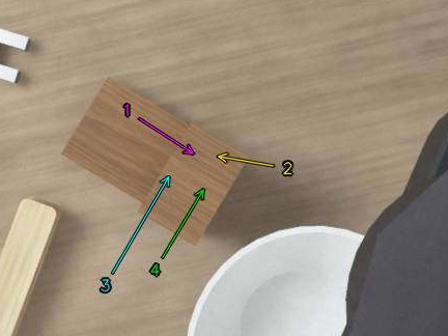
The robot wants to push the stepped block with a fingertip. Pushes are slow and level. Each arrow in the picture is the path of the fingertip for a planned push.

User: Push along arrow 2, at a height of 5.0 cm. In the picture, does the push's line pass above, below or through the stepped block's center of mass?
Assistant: Above it

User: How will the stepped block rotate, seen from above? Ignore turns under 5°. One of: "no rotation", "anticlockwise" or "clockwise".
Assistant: anticlockwise
